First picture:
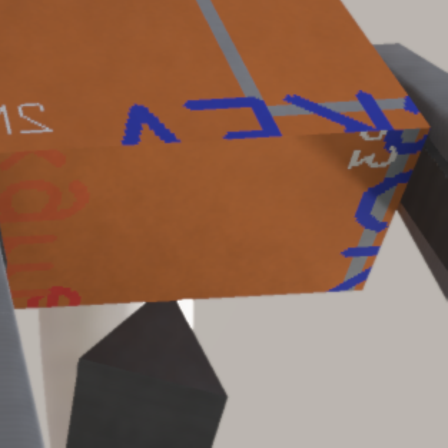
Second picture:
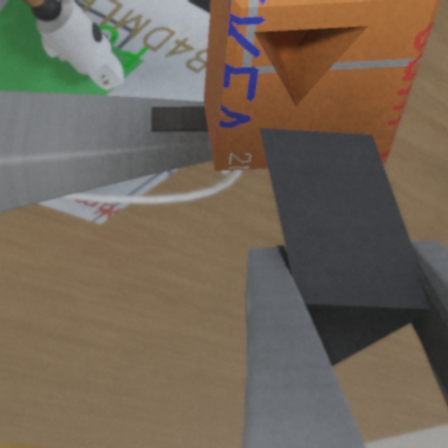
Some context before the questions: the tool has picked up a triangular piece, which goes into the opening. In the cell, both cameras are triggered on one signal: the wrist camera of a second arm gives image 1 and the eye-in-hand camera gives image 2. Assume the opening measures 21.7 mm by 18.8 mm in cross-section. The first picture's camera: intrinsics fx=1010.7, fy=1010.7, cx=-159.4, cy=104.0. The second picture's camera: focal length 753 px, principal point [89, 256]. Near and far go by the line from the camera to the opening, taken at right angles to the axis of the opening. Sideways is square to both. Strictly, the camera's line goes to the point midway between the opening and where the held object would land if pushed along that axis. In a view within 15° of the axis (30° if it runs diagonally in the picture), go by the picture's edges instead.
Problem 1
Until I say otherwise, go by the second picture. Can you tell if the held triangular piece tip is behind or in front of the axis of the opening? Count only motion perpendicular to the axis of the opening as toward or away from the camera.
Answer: Behind

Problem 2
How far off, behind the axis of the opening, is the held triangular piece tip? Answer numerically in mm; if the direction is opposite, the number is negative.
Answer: 3.0

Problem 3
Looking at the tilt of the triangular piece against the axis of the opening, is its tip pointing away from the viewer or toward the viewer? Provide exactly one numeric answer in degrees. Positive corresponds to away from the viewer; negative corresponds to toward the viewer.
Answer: 0

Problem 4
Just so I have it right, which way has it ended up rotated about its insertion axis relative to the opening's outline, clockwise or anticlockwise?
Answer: Clockwise

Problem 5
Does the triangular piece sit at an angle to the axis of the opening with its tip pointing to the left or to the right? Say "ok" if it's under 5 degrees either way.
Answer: ok
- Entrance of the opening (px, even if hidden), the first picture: [209, 213]
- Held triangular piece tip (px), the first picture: [157, 344]
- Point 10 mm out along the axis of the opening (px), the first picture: [197, 263]
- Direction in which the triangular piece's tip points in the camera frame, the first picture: [-0.06, -0.76, -0.64]
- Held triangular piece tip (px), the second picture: [305, 155]
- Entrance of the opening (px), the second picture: [305, 56]
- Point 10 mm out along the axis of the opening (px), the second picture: [315, 88]
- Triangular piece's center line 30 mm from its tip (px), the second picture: [341, 287]
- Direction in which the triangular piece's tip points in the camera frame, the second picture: [0.00, -0.77, 0.63]
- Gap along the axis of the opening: 23.3 mm
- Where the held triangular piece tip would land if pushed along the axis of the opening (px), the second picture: [284, 76]
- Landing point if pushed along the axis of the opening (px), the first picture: [182, 234]
